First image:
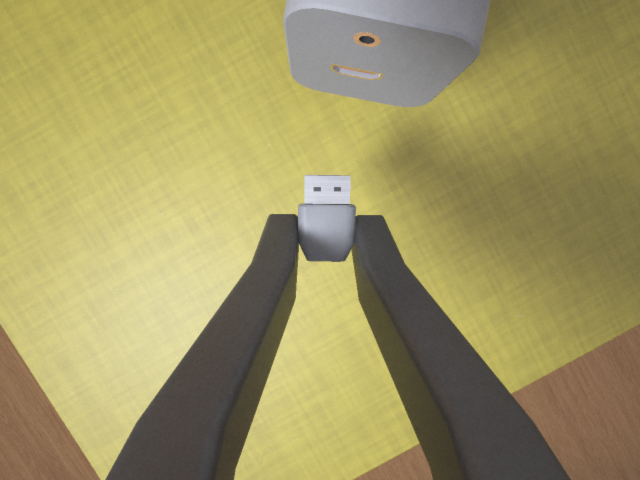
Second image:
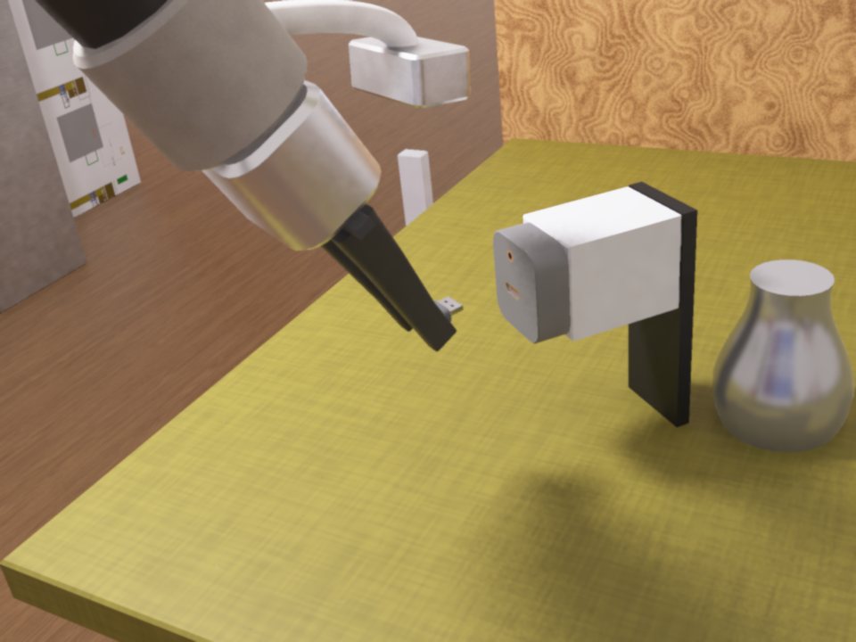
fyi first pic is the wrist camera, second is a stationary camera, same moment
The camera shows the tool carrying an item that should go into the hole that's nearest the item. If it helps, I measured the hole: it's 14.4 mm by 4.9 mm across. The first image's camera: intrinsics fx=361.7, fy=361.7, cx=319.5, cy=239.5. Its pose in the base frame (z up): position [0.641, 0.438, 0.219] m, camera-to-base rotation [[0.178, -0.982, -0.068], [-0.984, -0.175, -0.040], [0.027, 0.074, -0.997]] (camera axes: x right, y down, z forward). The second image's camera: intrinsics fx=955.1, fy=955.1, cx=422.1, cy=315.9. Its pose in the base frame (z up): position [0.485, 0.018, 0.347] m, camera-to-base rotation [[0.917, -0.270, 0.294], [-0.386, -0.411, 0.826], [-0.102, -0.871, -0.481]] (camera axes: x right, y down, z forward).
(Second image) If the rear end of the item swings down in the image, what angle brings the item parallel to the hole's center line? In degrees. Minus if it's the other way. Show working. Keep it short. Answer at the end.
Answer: Tip at x=456, y=304
10 mm back along its center line: x=440, y=311
If it were straight, that would be at x=439, y=309
The difference has a component of 2.9 px down in the image
At about 1.89 px/mm, that's 2.9 / 1.89 = 1.5 mm
Its rear end leans asin(1.5 / 10) = 9° that way, so its tip points up in the image
Answer: -9

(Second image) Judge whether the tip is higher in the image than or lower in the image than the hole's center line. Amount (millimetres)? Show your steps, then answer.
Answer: Tip at x=456, y=304, hole at x=512, y=291
Gap along the axis ≈ 32.0 mm
Pushed straight in, it lands at x=509, y=288
Its miss has a component of 3.4 px up in the image
Scale that way ≈ 1.84 px/mm
Offset = 3.4 / 1.84 = 1.8 mm
Answer: 1.8 mm higher

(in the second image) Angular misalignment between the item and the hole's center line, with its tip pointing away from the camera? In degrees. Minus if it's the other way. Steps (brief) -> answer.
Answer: If it were straight, the item would be seen about 71° from end-on
It's seen about 65° from end-on
Its rear end leans 71 - 65 = 6° toward the camera, so its tip points away from the camera
Answer: 6

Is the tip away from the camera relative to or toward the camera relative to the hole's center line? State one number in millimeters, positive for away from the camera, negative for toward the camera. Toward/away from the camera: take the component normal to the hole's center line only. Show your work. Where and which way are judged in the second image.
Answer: The second image: tip at x=456, y=304, hole at x=512, y=291
The first image: tip at x=327, y=175, hole at x=356, y=72
Let g be the gap along the axis, d the offset away from the second image's camera, and s the offset downward in the second image
s ≈ -1.9 mm
In the second image it looks 30.5 mm out along the axis: 0.92 g + 0.39 d = 30.5
In the first image it looks -3.1 mm across the axis (right is positive): -0.89 d + 0.45 s = -3.1
Solving: g = 32.1 mm, d = 2.5 mm
Answer: 2.5

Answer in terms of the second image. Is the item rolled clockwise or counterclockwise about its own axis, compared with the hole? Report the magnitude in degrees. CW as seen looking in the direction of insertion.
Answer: 0°

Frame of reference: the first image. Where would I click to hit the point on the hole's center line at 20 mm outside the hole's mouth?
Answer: x=344, y=138

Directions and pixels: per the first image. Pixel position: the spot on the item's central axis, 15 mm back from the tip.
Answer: x=326, y=223

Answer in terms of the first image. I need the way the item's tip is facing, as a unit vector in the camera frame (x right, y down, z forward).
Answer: [0.01, -0.99, -0.16]

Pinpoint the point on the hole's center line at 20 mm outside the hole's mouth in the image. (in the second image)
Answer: x=479, y=301

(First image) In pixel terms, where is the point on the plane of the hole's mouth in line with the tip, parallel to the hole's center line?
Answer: x=346, y=70

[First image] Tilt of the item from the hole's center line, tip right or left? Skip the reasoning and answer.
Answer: left

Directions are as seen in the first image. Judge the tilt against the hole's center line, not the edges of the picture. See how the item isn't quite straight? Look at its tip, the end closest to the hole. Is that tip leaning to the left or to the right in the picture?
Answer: Left
